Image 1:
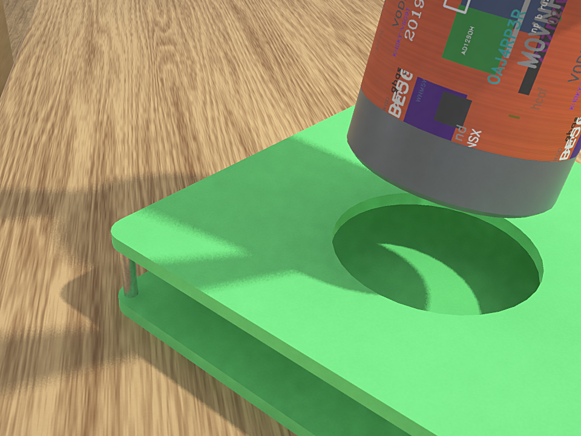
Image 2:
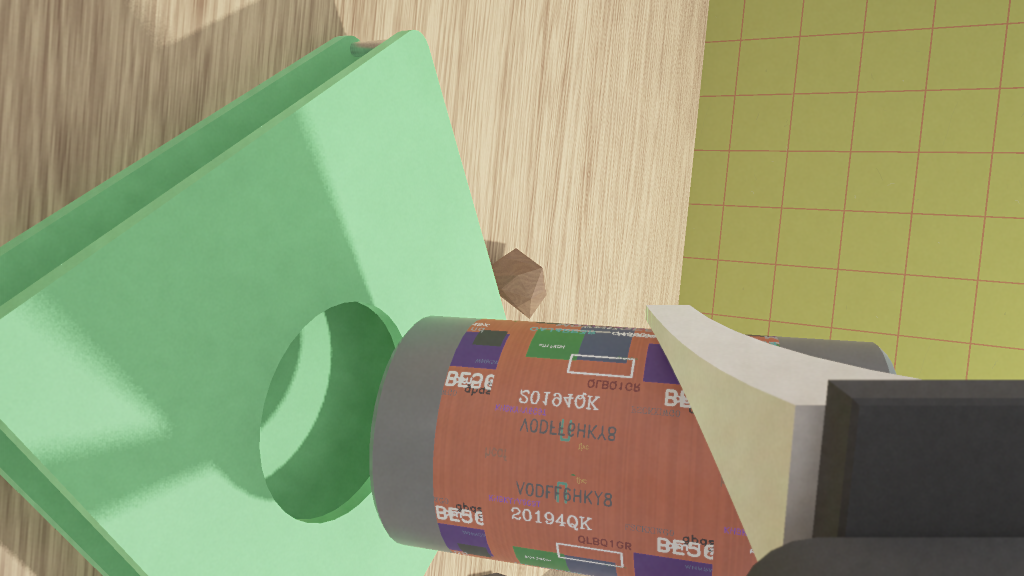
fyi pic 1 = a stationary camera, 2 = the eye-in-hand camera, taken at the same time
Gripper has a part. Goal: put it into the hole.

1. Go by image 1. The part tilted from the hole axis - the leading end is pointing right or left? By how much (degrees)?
left, 8°
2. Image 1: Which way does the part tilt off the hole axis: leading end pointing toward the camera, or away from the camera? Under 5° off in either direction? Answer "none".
toward
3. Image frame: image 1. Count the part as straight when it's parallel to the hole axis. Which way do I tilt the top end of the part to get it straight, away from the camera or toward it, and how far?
Toward the camera, 8 degrees
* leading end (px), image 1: x=447, y=168
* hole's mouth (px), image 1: x=435, y=246
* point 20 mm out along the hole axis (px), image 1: x=446, y=194
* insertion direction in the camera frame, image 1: [-0.05, 0.84, 0.54]
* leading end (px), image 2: x=419, y=426
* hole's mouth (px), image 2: x=345, y=410
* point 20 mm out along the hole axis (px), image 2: x=397, y=422
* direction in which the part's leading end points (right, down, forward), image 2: [-0.96, -0.04, 0.28]
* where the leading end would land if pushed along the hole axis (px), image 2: x=343, y=409
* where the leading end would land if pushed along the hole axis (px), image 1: x=431, y=245
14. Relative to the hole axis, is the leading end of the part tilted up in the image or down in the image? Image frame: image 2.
down
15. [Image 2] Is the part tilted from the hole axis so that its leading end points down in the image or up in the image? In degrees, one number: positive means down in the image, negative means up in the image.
6
